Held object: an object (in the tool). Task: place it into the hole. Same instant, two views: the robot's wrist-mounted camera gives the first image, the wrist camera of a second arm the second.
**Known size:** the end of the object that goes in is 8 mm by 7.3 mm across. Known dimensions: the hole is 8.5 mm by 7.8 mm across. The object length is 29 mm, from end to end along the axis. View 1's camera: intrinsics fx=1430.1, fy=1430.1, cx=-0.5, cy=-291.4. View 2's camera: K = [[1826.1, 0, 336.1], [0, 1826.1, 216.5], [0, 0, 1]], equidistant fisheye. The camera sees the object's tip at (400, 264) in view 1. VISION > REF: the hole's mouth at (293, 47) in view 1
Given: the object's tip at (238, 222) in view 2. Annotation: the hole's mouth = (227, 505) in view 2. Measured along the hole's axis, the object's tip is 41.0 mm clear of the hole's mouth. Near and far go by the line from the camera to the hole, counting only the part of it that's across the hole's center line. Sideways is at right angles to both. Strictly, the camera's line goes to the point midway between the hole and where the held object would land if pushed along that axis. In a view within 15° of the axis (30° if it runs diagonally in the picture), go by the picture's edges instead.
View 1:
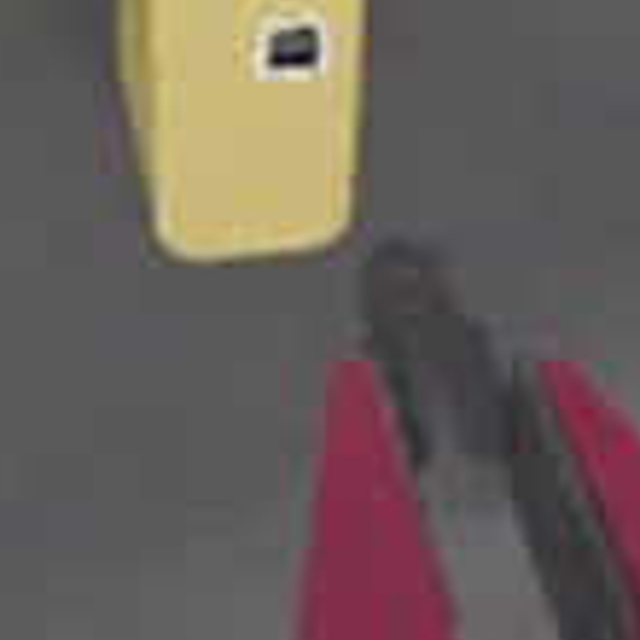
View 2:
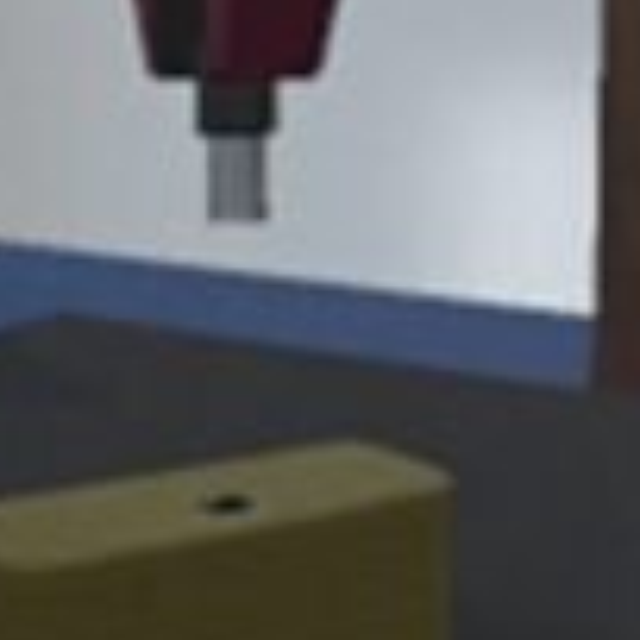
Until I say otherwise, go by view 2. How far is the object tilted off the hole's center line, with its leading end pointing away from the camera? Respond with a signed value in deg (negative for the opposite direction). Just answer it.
-7.8

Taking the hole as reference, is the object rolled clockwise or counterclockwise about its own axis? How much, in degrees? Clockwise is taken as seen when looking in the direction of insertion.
20.7° clockwise
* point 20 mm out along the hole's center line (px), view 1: (333, 146)
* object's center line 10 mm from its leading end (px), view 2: (237, 150)
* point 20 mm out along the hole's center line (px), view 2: (225, 369)
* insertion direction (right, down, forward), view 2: [0.00, 0.99, 0.15]
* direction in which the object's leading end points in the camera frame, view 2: [0.02, 1.00, 0.01]
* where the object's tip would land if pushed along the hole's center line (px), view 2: (241, 507)
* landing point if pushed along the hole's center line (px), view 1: (305, 39)

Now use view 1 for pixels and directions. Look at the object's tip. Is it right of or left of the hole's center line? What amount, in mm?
2.0 mm right

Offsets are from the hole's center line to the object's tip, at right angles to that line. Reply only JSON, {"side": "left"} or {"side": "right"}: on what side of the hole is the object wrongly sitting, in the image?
{"side": "right"}
